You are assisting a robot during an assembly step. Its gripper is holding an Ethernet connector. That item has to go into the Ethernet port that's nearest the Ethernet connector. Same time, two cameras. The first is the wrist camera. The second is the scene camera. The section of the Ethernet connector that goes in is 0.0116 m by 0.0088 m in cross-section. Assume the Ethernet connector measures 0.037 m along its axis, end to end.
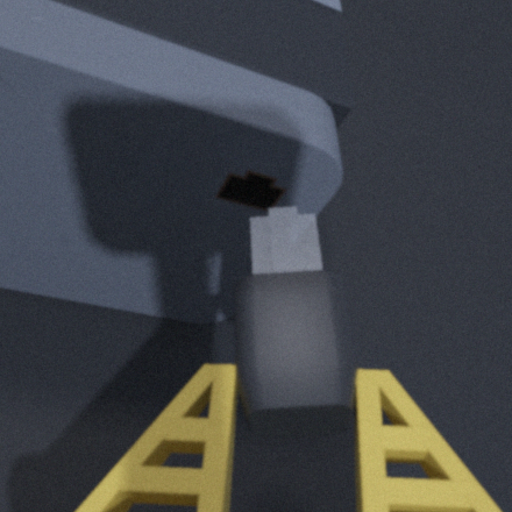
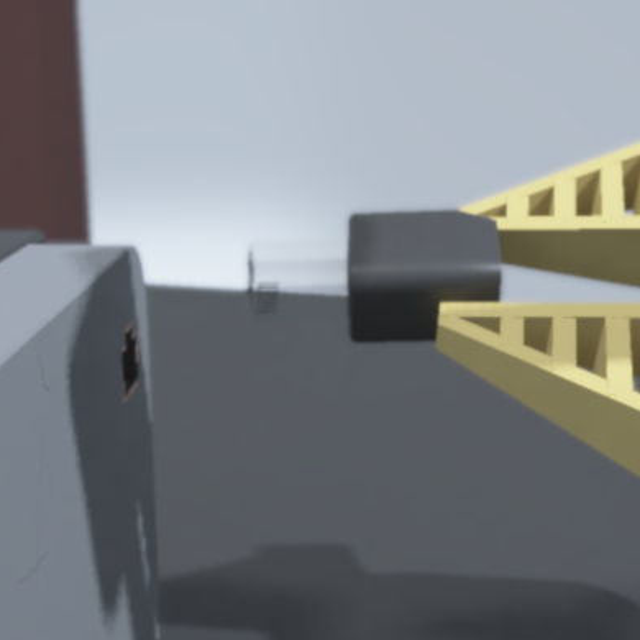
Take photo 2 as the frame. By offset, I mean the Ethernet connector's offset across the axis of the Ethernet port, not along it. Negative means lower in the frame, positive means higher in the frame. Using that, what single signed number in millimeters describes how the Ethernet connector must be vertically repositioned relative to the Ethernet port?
-13.3 mm
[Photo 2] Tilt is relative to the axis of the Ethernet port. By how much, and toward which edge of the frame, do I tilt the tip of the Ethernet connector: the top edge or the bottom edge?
2° toward the top edge
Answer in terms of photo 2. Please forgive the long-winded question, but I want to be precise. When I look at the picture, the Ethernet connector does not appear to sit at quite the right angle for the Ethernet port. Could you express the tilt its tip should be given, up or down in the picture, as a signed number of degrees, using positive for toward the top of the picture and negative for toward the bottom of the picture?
+2°
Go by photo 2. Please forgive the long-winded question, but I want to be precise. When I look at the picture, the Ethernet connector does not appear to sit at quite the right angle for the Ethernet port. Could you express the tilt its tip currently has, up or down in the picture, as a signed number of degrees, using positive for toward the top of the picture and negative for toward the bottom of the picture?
-2°
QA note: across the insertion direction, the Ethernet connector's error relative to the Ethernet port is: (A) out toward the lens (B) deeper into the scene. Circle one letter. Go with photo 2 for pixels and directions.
A
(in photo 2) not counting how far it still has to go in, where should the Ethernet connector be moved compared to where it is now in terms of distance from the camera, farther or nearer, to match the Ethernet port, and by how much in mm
farther, 3.1 mm
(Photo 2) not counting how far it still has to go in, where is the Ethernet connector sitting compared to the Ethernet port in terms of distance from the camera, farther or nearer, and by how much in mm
nearer, 3.1 mm
